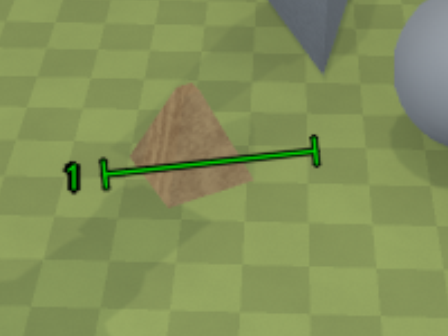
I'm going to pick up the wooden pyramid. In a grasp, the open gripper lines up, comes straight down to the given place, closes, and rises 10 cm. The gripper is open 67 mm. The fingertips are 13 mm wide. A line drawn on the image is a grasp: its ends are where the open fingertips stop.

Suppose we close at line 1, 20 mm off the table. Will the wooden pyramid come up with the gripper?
No
